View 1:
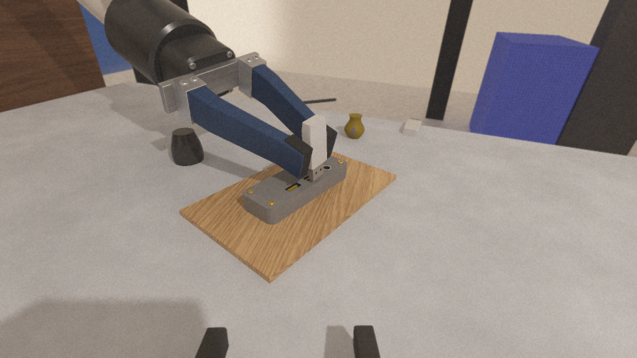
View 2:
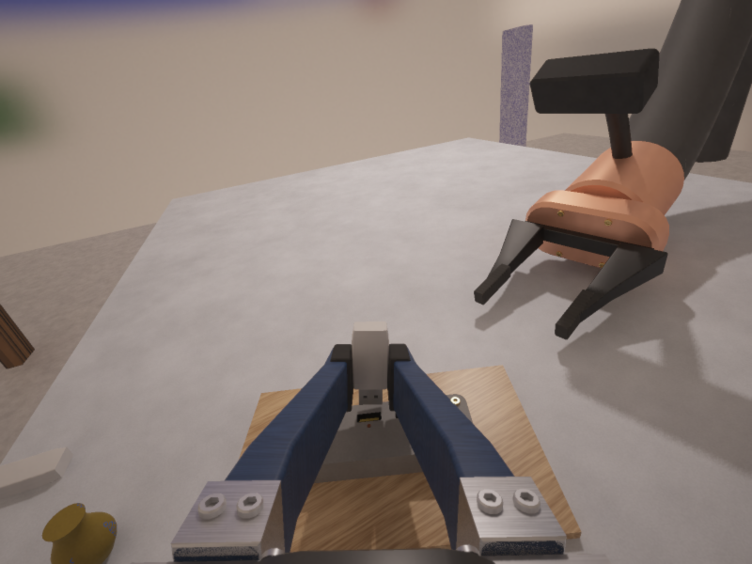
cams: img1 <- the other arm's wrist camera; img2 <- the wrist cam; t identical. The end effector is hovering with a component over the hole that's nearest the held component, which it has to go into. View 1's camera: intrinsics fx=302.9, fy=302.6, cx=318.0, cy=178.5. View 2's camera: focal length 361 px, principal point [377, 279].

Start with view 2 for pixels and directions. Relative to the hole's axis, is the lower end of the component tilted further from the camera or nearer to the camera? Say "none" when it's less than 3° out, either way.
none

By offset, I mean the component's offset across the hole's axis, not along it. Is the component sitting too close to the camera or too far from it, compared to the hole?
Too far
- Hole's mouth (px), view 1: [310, 176]
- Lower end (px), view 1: [316, 176]
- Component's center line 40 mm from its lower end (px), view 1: [314, 128]
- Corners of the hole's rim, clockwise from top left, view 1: [302, 178], [313, 172], [318, 174], [308, 181]
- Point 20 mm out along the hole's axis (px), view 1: [311, 153]
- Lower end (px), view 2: [370, 401]
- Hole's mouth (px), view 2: [368, 417]
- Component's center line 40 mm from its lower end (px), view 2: [370, 338]
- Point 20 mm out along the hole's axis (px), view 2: [362, 388]
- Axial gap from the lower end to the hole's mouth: 3.7 mm
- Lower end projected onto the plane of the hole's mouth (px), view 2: [371, 406]
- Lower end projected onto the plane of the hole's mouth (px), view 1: [316, 180]
